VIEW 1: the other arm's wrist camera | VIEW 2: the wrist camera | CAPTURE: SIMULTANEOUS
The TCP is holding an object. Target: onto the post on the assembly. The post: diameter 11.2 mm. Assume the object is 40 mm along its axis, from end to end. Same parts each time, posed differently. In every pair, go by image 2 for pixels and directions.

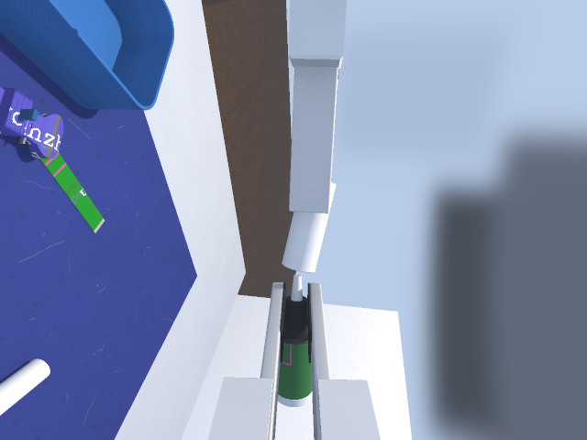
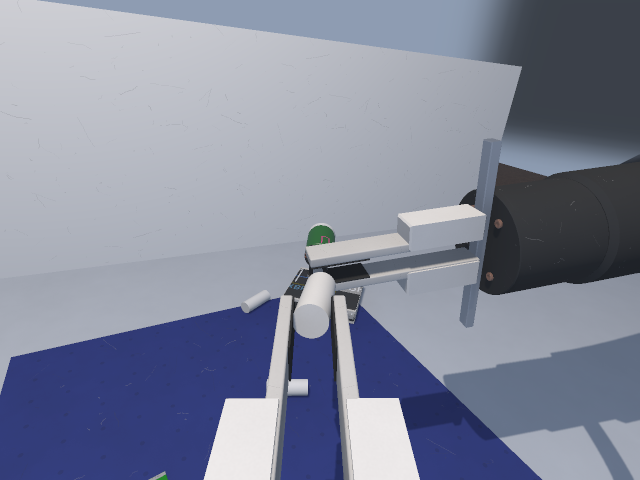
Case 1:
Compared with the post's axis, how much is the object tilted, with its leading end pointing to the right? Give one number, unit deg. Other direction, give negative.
4
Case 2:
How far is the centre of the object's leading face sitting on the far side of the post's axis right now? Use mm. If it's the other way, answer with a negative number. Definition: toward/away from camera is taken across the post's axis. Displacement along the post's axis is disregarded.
-0.6
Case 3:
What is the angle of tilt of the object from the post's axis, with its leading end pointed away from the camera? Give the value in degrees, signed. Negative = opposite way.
11
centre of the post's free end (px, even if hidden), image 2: [316, 281]
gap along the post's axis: 4.4 mm

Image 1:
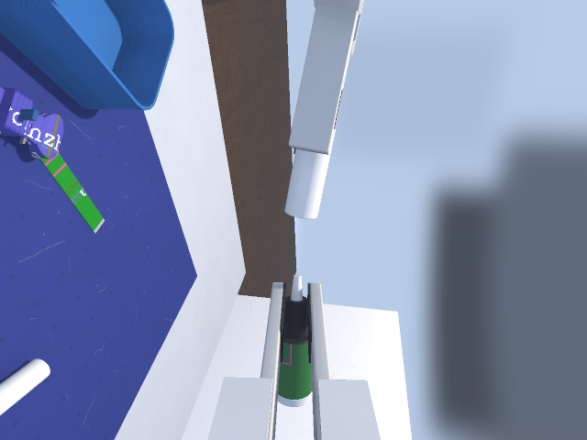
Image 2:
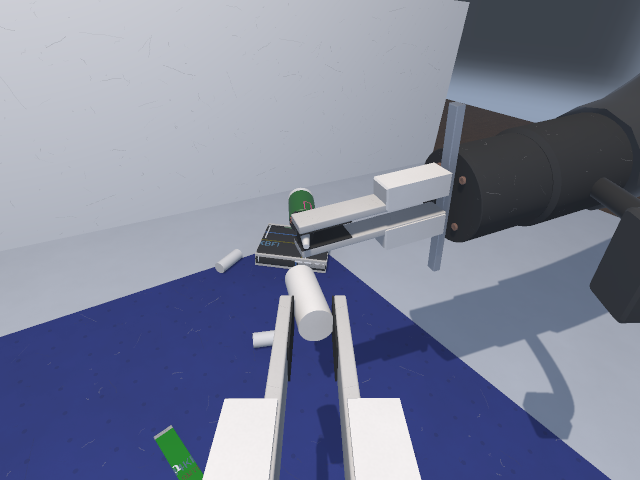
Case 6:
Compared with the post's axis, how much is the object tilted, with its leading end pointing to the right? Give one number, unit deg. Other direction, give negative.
-8
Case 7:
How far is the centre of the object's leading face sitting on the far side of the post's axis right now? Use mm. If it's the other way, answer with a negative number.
-0.4
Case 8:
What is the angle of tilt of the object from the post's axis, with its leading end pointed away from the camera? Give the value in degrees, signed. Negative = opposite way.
9
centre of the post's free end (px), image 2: [306, 246]
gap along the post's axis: 27.5 mm

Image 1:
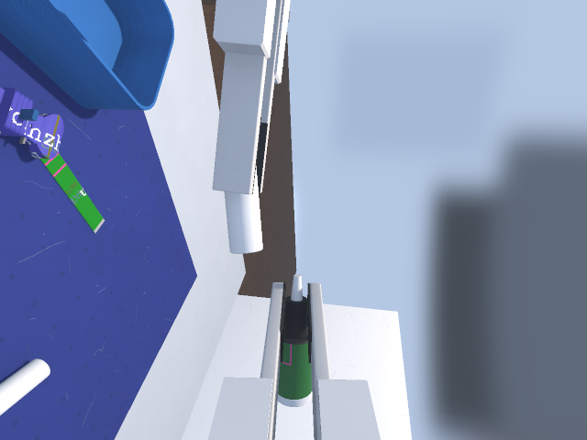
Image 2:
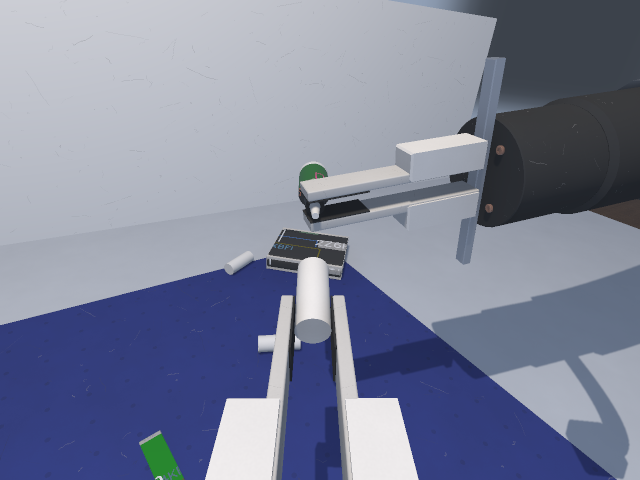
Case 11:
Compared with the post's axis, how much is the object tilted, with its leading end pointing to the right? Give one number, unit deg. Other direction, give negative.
1
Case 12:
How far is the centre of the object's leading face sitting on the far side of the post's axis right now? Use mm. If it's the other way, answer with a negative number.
23.9
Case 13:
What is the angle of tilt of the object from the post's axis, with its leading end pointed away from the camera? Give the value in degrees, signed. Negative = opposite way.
-6
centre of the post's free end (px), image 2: [315, 216]
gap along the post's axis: 10.0 mm

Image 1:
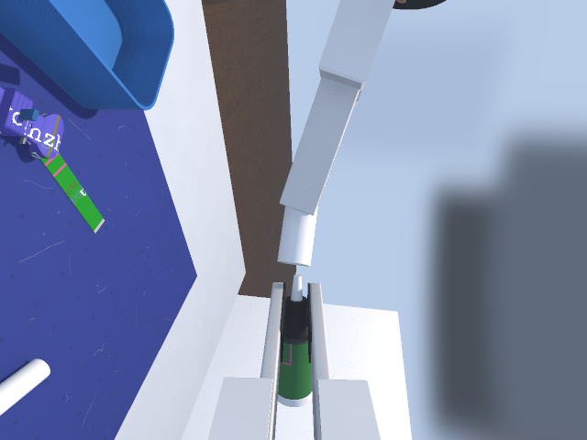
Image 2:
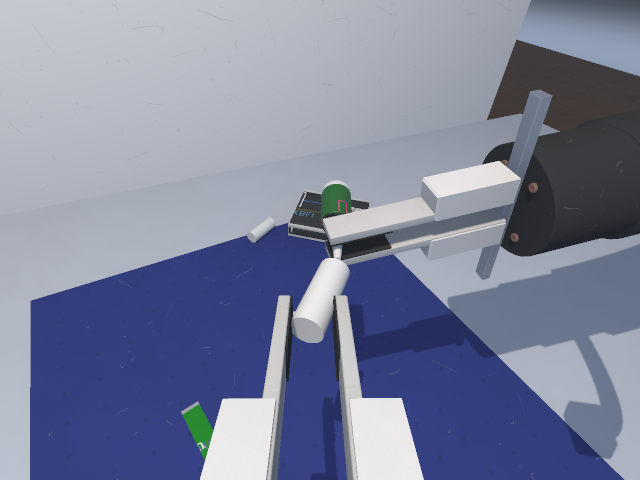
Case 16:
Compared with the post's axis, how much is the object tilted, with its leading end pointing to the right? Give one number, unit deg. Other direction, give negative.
18
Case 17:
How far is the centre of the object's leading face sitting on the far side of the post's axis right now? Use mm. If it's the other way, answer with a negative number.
2.0
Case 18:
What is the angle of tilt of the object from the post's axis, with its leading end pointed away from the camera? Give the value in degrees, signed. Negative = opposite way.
5
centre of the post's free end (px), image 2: [337, 259]
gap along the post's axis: 4.9 mm
